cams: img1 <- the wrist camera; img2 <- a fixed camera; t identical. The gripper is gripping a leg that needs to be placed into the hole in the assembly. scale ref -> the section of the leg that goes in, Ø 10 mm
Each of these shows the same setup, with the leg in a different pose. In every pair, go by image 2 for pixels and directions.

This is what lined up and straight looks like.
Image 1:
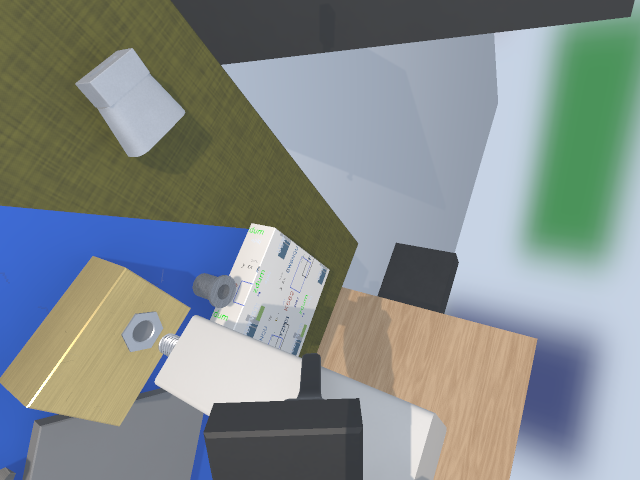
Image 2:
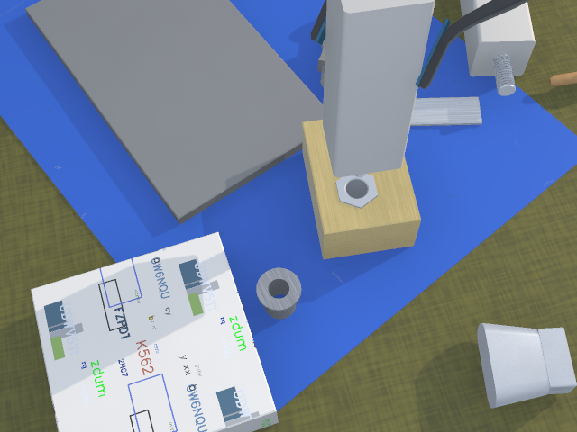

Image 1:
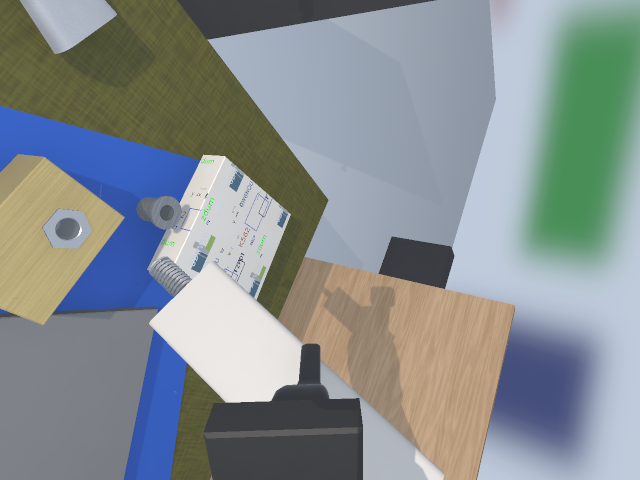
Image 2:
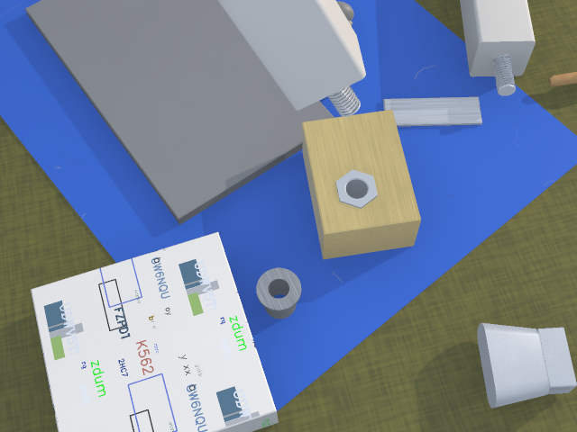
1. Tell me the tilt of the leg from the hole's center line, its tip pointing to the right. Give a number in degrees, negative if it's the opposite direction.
30

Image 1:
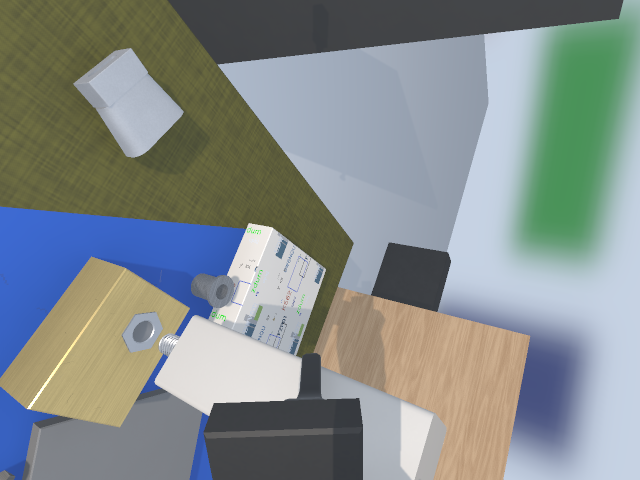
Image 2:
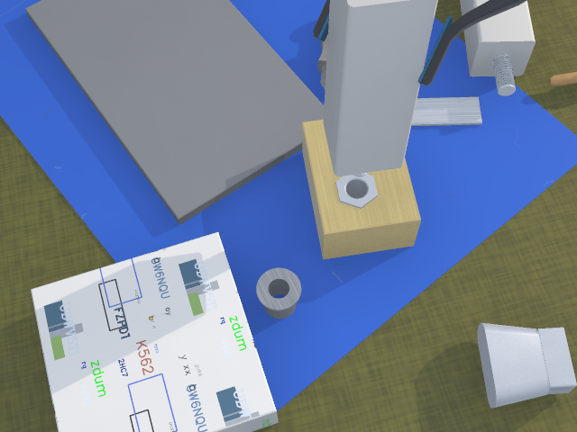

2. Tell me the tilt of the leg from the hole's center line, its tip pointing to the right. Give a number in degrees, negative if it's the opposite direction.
0

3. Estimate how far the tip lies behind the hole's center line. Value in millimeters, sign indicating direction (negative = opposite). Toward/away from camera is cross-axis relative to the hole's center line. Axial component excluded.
0
